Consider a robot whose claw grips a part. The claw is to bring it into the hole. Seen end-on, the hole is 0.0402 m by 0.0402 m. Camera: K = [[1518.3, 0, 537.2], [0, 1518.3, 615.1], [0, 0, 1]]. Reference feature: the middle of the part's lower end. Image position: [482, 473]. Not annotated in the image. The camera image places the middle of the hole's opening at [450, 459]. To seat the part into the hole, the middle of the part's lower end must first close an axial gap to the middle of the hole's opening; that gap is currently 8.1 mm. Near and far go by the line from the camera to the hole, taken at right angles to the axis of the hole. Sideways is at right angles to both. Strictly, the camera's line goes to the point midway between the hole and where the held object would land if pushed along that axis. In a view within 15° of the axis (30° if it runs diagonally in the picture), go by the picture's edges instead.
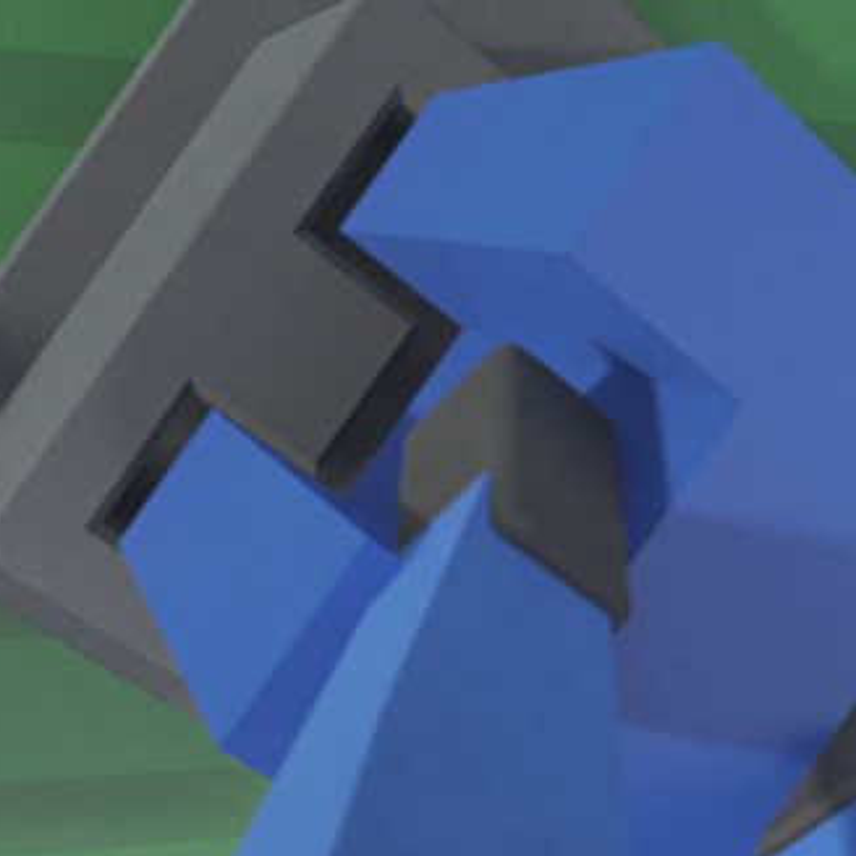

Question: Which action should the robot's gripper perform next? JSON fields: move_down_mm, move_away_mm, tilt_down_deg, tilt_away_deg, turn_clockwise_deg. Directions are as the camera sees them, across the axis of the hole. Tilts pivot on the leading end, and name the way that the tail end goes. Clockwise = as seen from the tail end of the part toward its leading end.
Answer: {"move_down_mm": 0.2, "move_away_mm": 0.0, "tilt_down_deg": 0, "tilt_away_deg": 0, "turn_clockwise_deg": 0}

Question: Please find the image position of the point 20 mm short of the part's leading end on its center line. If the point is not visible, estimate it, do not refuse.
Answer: [579, 524]

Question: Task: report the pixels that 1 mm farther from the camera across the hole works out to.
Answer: 11.4

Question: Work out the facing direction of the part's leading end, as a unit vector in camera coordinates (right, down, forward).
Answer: [-0.35, -0.25, 0.90]

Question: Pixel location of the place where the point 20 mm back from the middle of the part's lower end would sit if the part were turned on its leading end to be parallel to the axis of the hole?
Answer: [579, 524]

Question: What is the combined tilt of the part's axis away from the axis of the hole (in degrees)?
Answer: 0
